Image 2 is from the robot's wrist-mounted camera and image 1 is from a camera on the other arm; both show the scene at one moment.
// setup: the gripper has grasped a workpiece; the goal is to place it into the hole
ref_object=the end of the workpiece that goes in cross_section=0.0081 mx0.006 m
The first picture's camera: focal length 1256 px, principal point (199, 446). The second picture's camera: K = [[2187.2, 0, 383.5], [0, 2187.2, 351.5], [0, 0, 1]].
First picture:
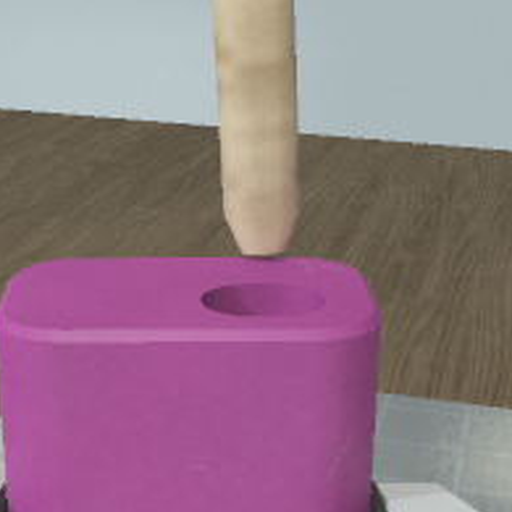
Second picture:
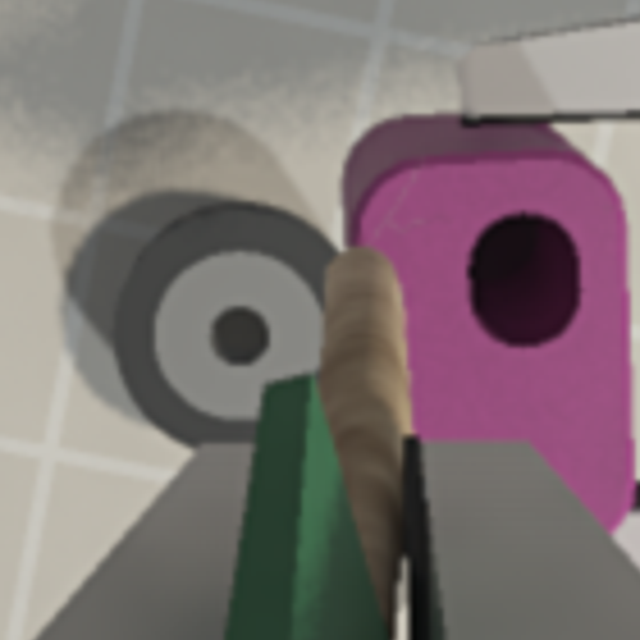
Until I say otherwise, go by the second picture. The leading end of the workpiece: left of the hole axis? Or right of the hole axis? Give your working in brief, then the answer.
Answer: Leading end at (364, 281), hole at (524, 280)
Gap along the axis ≈ 0.9 mm
Pushed straight in, it lands at (364, 280)
Its miss has a component of 160.3 px left
Scale that way ≈ 11.5 px/mm
Offset = 160.3 / 11.5 = 13.9 mm
Answer: left
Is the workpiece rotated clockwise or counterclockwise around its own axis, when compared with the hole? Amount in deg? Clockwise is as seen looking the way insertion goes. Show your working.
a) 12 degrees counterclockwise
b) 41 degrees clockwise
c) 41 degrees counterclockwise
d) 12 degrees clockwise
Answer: Across its leading end, its midline runs from (344, 286) to (384, 276)
Matched to the hole, that would run from (343, 282) to (385, 280)
So it's rolled about 12° counterclockwise
Answer: a
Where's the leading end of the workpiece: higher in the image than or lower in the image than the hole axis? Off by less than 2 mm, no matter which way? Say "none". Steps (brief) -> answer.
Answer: Leading end at (364, 281), hole at (524, 280)
Gap along the axis ≈ 0.9 mm
Pushed straight in, it lands at (364, 280)
Its miss has a component of 1.5 px up in the image
Scale that way ≈ 11.36 px/mm
Offset = 1.5 / 11.36 = 0.1 mm
Answer: none
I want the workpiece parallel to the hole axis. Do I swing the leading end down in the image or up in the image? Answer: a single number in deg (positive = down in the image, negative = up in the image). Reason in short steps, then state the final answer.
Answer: Leading end at (364, 281)
50 mm back along its center line: (365, 464)
If it were straight, that would be at (389, 416)
The difference has a component of 48.4 px down in the image
At about 15.16 px/mm, that's 48.4 / 15.16 = 3.2 mm
Its rear end leans asin(3.2 / 50) = 4° that way, so its leading end points up in the image
Answer: +4
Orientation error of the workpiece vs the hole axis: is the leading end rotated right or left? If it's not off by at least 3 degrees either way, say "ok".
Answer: ok
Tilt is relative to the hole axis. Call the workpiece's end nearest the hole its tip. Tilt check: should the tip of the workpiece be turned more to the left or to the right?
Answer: left
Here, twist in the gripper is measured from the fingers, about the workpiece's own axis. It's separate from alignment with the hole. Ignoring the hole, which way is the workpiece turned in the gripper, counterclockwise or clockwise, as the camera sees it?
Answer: It's turned counterclockwise in the gripper.
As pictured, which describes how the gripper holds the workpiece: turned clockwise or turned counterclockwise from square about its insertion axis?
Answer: It's held turned counterclockwise from square.
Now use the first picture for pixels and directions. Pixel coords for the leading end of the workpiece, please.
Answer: (264, 250)
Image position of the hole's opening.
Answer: (263, 299)
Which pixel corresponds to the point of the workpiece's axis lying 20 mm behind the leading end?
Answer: (255, 54)
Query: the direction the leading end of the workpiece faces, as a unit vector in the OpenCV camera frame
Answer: [0.06, 0.92, 0.39]
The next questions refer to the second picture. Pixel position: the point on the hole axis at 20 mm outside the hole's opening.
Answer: (551, 324)
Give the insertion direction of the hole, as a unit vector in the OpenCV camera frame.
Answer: [-0.04, -0.20, 0.98]
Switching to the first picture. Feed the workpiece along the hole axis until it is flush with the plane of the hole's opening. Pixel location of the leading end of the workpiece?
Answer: (263, 258)
